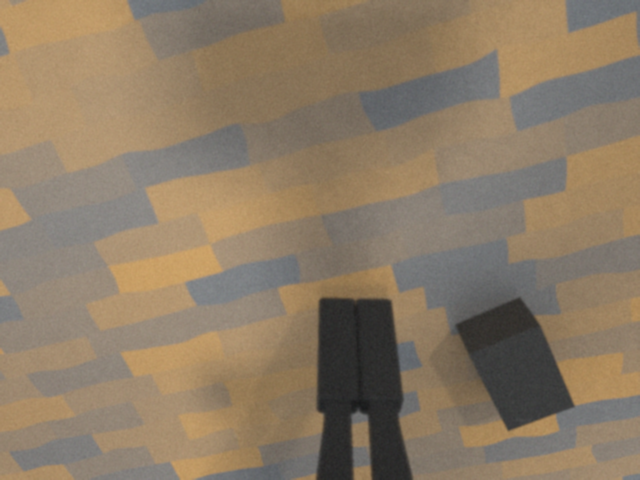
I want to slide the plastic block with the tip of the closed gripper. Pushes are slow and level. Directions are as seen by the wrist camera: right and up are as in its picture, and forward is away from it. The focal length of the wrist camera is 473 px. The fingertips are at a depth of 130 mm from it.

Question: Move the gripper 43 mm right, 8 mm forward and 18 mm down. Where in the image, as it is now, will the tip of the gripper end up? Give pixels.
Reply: [500, 363]

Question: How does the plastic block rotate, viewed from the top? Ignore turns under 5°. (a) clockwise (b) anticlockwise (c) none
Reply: a

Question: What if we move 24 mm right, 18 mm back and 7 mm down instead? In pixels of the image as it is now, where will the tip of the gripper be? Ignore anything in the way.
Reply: [463, 348]
